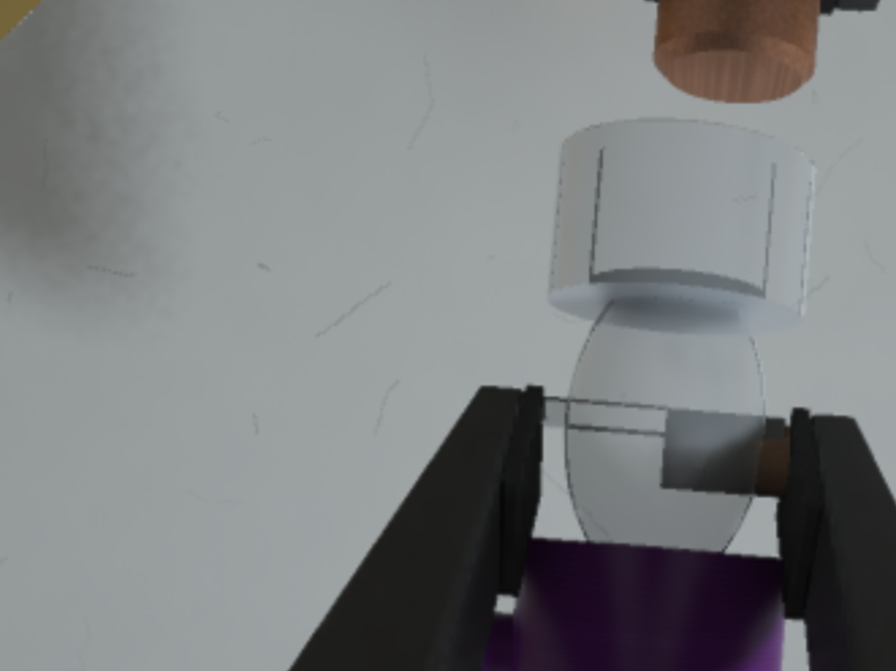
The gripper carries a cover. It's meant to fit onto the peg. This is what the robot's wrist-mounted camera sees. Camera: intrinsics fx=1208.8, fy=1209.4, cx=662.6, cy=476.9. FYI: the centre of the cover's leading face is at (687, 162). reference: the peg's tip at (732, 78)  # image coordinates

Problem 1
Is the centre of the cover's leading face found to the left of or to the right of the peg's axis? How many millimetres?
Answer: Left, 4.1 mm

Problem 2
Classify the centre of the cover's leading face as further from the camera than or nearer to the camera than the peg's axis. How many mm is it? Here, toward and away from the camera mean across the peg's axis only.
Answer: Nearer, 0.3 mm

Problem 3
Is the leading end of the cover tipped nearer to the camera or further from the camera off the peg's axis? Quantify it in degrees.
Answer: 0°

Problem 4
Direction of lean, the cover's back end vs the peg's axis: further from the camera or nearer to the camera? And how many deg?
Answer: 0°

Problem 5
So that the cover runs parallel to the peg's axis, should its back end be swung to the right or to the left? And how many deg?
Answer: 0°

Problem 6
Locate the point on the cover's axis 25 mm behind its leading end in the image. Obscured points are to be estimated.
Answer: (668, 395)

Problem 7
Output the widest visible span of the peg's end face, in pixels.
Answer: 136 px

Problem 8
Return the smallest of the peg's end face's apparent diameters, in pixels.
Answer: 52 px

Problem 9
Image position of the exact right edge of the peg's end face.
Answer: (800, 83)

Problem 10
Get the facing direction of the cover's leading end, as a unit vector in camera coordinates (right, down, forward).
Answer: [0.08, -1.00, 0.05]

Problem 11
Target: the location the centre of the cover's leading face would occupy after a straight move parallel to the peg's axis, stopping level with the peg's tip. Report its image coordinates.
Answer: (694, 74)

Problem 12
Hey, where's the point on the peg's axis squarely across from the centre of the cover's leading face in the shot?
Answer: (725, 166)

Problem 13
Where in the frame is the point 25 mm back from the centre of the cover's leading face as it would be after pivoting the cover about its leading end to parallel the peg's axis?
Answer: (668, 395)
